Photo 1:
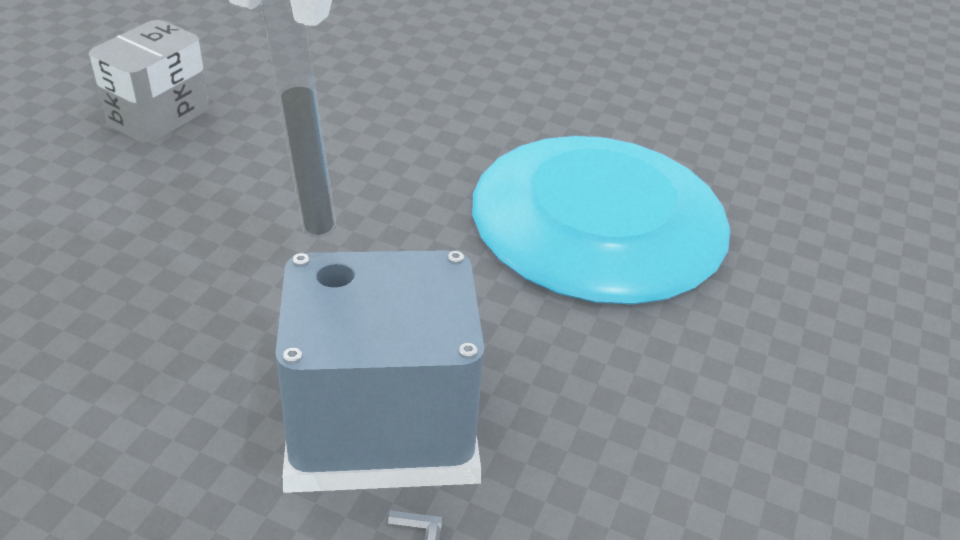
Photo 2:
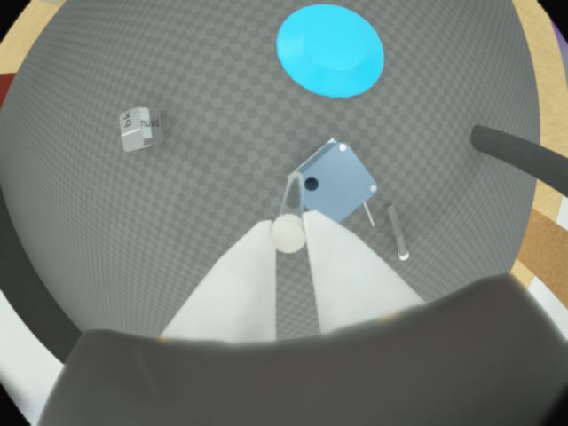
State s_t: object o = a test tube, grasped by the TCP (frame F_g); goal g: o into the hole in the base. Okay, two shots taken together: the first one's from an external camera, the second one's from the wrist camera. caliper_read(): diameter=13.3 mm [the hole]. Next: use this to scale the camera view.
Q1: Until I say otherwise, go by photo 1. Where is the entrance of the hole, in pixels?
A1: [335, 274]

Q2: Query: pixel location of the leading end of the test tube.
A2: [319, 228]

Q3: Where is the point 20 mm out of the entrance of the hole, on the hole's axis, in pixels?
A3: [332, 229]

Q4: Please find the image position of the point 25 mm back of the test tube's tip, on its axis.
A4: [310, 170]

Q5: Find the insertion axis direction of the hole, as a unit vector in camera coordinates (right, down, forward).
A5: [-0.06, 0.78, 0.62]

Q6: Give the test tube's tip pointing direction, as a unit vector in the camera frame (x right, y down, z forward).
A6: [0.01, 0.76, 0.65]

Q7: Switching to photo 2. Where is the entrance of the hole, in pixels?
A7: [311, 184]

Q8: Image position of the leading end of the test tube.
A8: [296, 178]

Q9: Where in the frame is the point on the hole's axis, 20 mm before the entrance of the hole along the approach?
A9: [313, 189]

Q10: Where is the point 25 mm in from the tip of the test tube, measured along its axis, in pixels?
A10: [295, 186]

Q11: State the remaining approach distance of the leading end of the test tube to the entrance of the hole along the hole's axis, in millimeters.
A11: 9.5 mm

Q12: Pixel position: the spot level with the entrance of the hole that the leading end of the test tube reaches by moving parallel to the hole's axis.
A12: [296, 176]

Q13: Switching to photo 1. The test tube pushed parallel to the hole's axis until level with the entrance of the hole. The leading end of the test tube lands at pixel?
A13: [321, 249]

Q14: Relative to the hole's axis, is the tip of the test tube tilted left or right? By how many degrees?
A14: 5° right

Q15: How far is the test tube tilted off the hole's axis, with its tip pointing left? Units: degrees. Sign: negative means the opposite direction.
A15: -5

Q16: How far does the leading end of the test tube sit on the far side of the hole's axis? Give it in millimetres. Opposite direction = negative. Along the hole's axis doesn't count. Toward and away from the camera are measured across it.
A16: +15.2

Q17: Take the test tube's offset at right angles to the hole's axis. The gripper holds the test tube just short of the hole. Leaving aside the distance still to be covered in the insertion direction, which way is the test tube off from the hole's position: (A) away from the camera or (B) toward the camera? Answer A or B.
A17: A

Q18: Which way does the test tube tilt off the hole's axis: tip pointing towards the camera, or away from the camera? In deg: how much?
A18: 1° away
